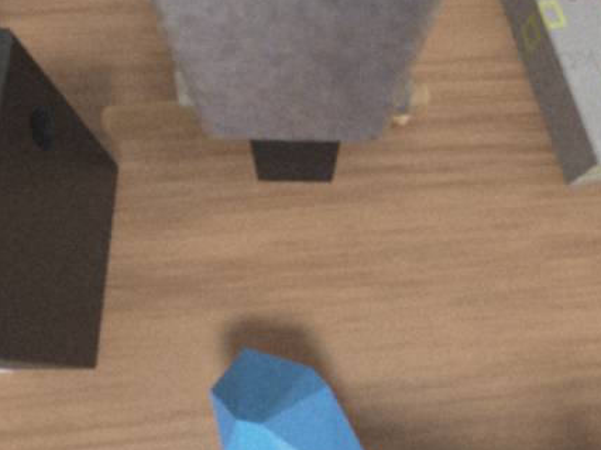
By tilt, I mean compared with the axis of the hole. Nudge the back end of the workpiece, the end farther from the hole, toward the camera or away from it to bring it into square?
Away from it
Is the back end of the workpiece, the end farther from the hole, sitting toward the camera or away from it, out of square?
Toward the camera
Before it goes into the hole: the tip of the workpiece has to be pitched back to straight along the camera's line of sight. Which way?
Toward the lens
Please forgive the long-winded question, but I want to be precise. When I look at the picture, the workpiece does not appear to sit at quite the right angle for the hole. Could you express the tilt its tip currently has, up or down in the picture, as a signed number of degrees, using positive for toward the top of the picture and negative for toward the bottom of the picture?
-6°
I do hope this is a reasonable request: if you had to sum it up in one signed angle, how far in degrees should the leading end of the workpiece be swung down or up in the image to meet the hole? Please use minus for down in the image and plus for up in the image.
+6°
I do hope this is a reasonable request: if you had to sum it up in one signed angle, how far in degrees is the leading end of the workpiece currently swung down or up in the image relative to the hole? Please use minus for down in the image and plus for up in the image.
-6°
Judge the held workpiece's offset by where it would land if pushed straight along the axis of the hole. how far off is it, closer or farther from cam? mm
farther, 0.9 mm
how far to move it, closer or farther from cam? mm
closer, 0.9 mm
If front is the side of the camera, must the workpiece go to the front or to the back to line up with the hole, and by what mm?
To the front, 0.9 mm.
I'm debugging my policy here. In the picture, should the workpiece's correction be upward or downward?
Downward
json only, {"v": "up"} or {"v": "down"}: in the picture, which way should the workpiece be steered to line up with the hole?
{"v": "down"}
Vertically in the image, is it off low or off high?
High
